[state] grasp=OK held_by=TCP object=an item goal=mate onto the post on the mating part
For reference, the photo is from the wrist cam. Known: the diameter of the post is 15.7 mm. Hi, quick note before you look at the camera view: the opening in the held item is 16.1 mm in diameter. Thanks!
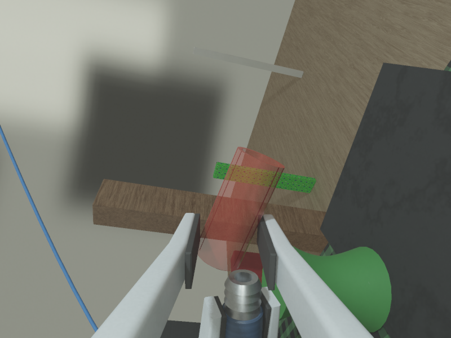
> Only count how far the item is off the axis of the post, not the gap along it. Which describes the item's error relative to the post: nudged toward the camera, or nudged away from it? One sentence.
It's nudged away from the camera.
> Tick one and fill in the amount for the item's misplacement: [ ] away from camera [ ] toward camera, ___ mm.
Away from camera, 2.7 mm
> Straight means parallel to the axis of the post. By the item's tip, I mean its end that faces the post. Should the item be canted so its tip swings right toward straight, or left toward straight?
Right
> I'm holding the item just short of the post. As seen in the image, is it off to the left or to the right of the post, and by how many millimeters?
To the left, 11.1 mm
